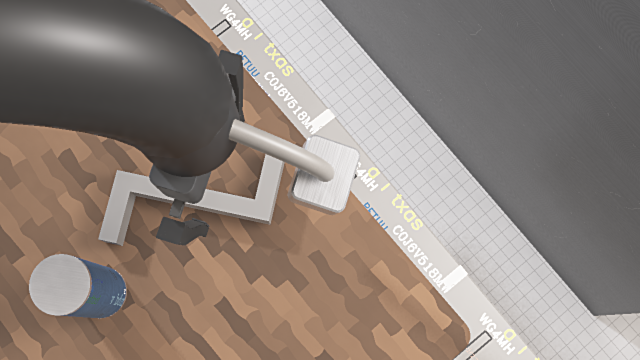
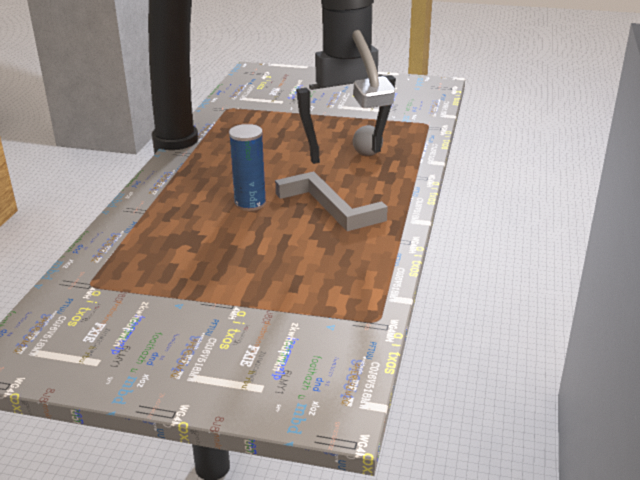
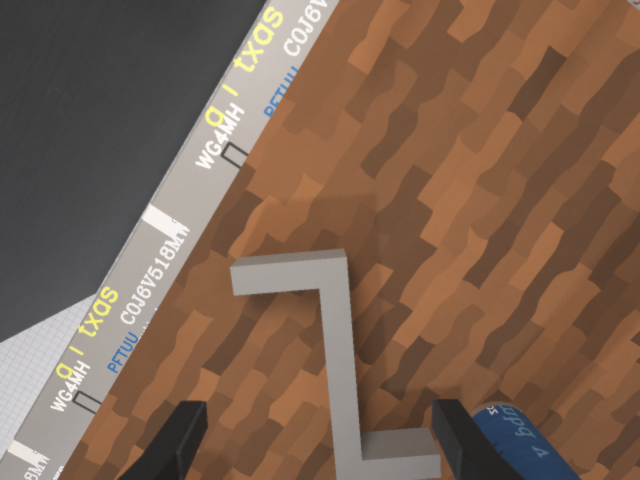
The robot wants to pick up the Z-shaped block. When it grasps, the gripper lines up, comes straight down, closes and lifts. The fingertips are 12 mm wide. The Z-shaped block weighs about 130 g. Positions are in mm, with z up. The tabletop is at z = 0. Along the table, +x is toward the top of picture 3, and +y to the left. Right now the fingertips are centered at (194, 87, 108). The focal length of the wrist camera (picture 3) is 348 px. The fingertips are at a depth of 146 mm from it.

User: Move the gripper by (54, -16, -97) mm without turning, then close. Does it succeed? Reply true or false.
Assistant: false

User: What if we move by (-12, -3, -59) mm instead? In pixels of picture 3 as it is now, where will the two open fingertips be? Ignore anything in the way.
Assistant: (245, 365) and (403, 364)

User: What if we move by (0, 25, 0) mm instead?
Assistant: (148, 413) and (373, 412)
